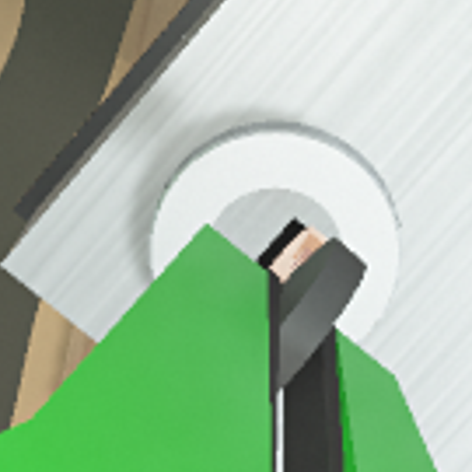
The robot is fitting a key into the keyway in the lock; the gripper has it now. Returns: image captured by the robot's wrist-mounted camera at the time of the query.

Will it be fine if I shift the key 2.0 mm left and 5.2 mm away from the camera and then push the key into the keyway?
No. Tilt the key's rear end 3° right and 3° away from the camera, pivoting on its tip. Then make that move, and push it straight in.

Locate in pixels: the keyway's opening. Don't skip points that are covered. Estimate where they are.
(275, 254)

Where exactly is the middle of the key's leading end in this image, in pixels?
(294, 254)

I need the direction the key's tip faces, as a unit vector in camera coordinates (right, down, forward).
[0.05, -0.18, 0.98]

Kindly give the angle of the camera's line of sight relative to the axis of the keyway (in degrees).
16

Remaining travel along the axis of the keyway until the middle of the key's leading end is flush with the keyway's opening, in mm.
17.7 mm

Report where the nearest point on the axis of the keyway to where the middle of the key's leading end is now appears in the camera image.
(269, 305)

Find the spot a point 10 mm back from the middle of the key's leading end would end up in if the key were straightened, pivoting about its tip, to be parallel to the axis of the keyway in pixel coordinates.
(292, 285)

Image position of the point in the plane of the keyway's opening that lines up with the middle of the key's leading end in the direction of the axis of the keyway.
(297, 208)

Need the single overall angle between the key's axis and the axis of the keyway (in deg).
4
